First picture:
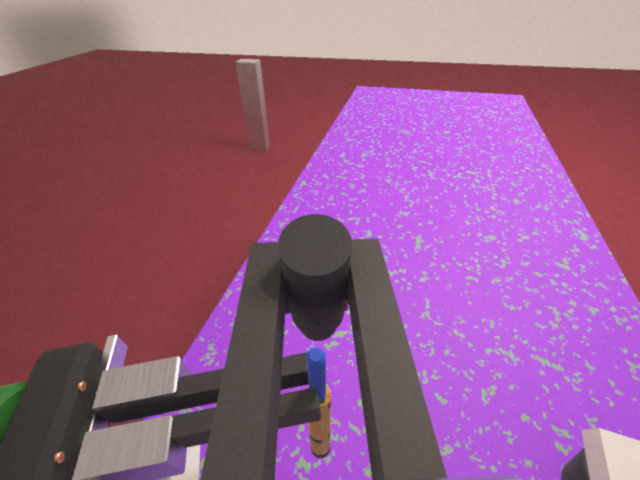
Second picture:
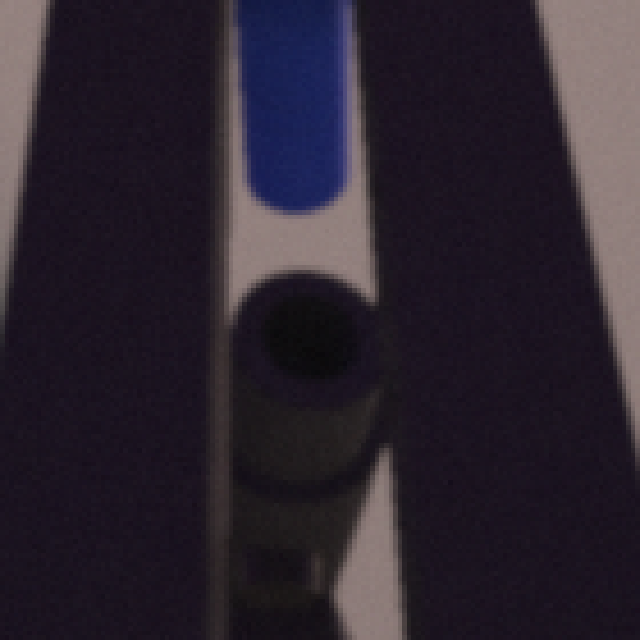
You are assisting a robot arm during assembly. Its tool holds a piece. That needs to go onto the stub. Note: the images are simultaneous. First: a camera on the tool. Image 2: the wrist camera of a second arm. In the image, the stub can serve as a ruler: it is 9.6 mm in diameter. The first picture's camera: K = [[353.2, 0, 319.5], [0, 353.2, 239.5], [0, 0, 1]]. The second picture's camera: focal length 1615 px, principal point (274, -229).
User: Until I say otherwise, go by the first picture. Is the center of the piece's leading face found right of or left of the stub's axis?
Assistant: right
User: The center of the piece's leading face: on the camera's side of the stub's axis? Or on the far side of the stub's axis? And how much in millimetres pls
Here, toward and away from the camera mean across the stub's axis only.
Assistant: 1.0 mm to the far side
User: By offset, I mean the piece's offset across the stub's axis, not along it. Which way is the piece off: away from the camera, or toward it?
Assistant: away
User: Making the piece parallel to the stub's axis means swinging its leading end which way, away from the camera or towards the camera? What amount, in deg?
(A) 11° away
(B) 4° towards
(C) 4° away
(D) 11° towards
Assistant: D
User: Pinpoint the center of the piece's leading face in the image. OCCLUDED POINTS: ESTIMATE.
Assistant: (318, 322)
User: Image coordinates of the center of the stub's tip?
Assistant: (315, 354)
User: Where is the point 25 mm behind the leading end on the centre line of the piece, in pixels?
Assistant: (317, 297)
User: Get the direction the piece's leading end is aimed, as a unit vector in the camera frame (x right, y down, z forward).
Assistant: [0.01, 0.56, 0.83]
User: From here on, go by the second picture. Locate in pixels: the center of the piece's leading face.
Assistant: (311, 336)
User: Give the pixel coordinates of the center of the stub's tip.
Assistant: (297, 182)
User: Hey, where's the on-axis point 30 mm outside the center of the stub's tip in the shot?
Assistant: (304, 365)
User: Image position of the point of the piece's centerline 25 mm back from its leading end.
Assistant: (275, 468)
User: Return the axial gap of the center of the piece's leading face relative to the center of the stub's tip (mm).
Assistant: 27.6
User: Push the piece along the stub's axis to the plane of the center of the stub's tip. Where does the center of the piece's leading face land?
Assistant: (305, 166)
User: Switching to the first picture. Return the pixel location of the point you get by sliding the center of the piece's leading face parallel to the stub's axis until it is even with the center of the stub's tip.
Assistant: (319, 352)
